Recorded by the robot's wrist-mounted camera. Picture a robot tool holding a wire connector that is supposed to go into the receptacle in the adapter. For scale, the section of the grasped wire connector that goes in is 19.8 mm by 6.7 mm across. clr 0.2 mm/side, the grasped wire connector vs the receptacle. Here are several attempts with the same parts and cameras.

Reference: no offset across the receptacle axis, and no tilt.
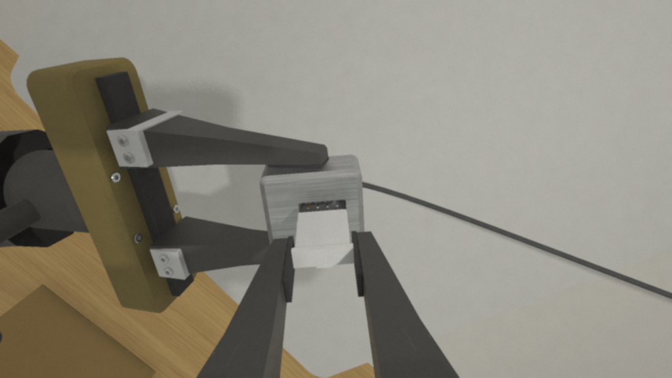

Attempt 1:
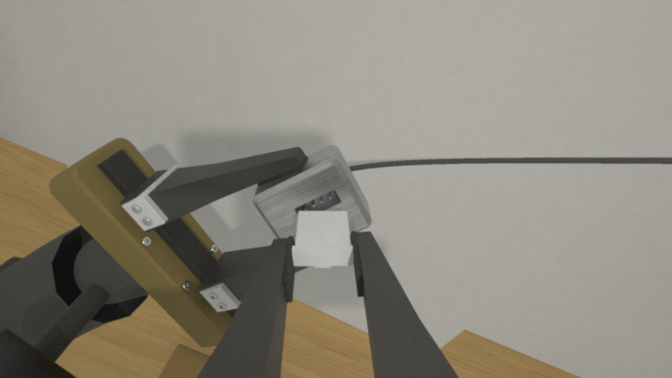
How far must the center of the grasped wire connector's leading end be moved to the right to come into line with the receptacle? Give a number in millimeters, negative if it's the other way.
-2.1

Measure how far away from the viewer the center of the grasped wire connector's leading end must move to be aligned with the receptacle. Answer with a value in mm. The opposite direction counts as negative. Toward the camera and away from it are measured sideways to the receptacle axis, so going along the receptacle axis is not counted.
1.2

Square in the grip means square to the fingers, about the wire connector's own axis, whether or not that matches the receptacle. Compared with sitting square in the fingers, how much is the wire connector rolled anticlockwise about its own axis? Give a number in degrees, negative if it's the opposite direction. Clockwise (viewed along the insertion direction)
-5.0

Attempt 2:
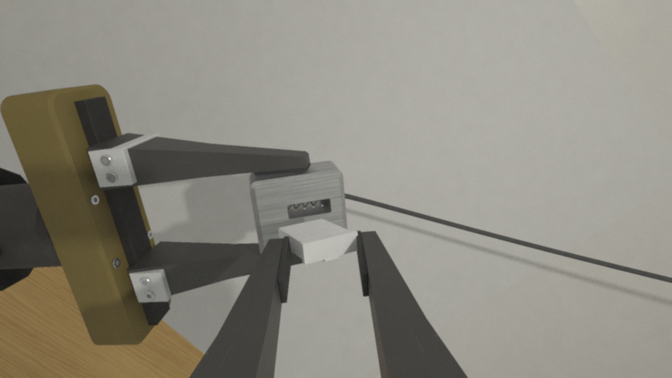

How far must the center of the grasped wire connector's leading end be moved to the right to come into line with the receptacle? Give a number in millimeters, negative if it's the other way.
6.5

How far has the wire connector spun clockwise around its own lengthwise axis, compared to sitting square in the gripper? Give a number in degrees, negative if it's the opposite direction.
-0.8

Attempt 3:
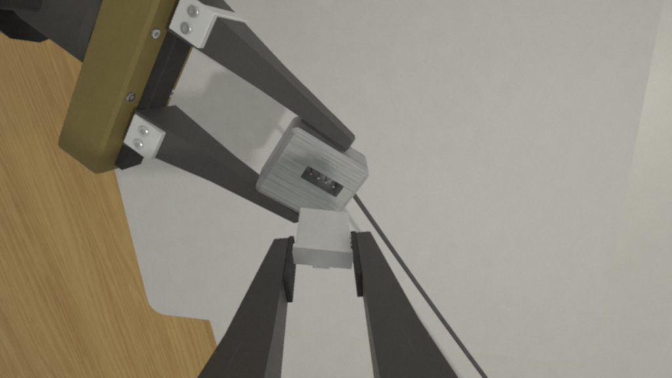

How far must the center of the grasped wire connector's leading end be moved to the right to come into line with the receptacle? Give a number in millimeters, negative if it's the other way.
-1.1

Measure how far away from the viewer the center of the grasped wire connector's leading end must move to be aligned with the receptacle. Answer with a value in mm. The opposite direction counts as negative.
-1.4

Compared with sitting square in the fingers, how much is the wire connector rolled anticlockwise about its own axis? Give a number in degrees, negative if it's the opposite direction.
-11.4

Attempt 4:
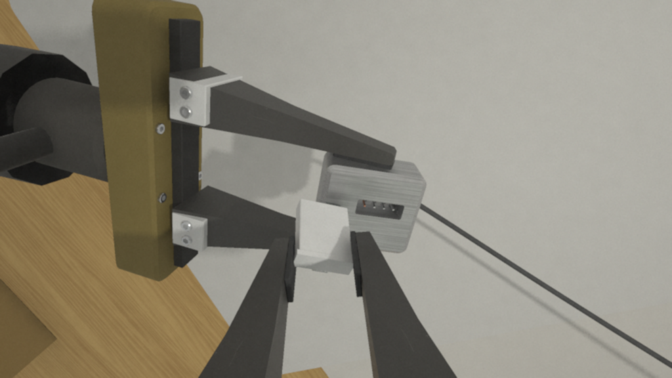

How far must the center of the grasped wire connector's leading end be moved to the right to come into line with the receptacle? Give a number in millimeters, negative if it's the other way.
23.3

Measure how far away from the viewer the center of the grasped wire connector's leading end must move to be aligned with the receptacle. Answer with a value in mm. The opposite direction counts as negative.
8.8

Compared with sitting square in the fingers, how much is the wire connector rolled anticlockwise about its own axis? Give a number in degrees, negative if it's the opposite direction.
-22.5

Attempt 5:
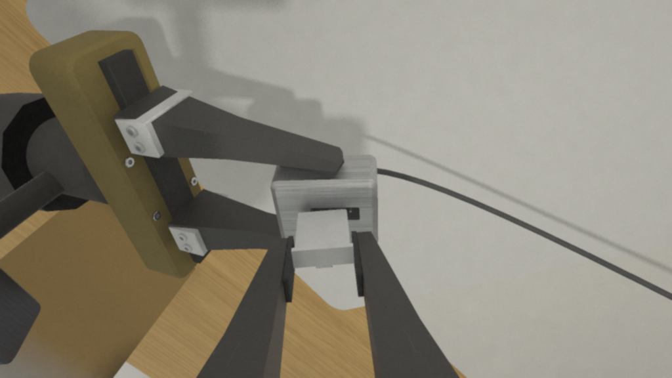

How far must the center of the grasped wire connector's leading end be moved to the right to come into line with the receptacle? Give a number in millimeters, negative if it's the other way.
4.9

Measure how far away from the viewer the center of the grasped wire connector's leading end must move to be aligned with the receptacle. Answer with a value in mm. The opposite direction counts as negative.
-0.8

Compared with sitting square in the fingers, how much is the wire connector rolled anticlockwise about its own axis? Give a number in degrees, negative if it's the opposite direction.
0.0

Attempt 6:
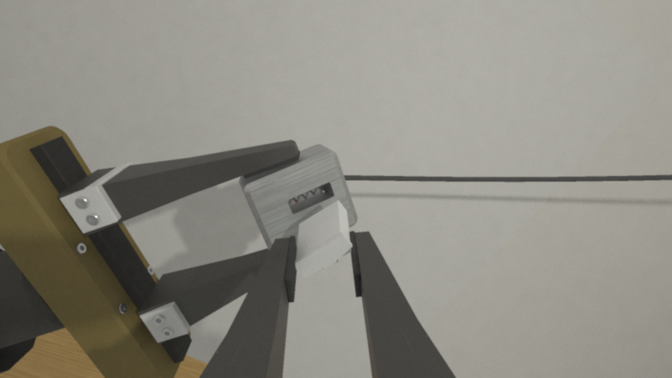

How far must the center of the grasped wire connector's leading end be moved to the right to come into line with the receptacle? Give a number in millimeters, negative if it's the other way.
-1.4

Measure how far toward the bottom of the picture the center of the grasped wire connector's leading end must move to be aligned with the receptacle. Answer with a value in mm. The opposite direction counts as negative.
-4.9

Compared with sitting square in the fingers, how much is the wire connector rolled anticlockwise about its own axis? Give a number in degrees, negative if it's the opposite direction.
30.0

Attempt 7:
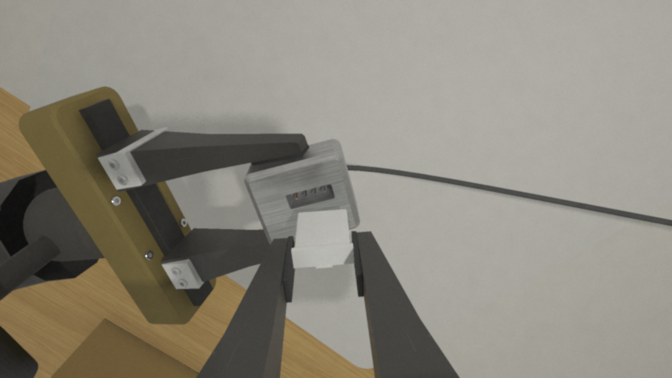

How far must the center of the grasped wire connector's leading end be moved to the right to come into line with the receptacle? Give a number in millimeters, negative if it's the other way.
-5.3

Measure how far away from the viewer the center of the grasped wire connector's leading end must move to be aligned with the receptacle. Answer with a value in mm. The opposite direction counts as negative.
-4.3

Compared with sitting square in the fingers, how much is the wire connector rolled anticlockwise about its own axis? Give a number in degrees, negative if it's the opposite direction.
0.0
